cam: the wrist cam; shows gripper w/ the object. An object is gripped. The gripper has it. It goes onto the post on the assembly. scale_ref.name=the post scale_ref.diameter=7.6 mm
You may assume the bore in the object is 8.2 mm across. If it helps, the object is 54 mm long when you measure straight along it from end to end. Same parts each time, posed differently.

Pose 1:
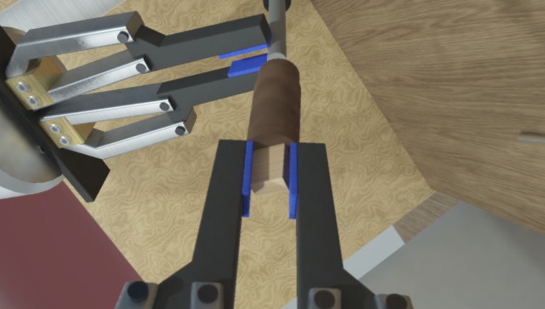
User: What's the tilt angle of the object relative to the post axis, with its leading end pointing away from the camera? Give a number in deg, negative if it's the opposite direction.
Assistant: -3
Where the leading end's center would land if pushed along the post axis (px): (278, 50)

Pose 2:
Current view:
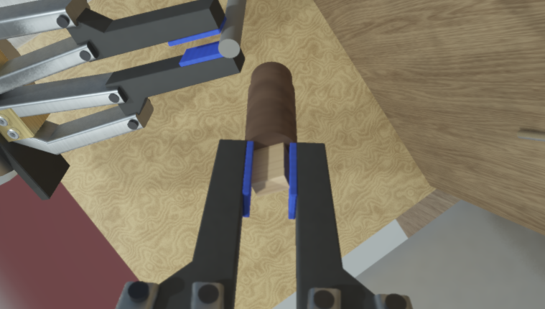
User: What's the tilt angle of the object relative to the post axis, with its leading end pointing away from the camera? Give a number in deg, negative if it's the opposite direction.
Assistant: 0
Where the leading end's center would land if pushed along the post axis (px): (271, 75)

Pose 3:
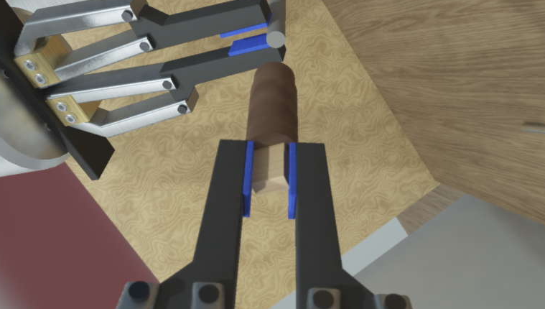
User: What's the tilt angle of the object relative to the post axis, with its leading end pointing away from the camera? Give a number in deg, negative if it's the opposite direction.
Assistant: 0
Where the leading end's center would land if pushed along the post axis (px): (275, 39)

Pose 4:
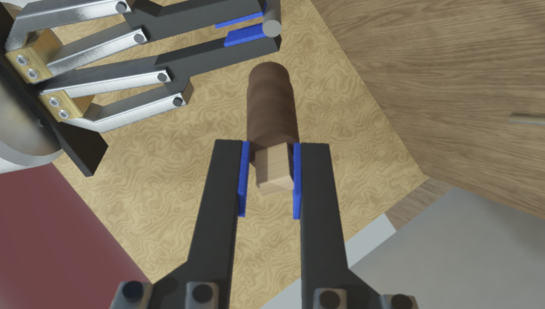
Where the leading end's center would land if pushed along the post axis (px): (268, 37)
